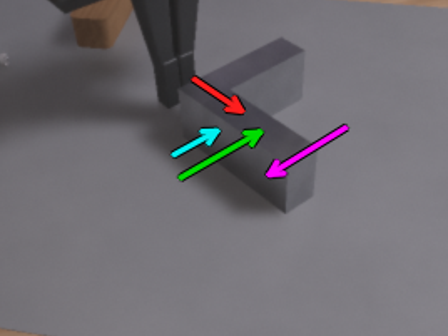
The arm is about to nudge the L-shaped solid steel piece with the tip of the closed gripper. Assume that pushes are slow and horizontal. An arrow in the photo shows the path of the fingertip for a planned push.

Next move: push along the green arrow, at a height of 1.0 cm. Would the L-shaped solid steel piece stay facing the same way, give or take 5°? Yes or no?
No
